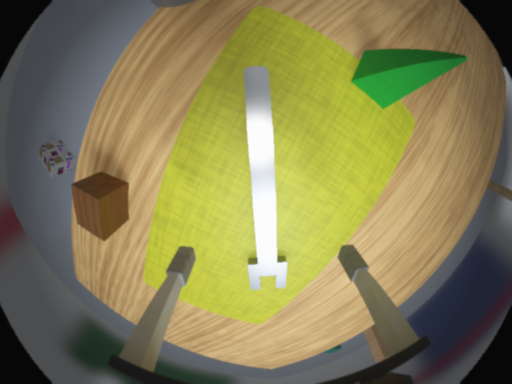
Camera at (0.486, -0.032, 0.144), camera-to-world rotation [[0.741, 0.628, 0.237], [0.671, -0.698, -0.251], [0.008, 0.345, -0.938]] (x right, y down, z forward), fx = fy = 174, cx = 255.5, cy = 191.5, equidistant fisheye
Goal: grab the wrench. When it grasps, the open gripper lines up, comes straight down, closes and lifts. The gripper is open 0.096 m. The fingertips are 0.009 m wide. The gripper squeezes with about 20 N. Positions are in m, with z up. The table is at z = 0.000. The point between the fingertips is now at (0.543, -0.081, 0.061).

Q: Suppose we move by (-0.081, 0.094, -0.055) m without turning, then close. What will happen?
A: It swings in the fingers, since they grip too far from its center of mass.
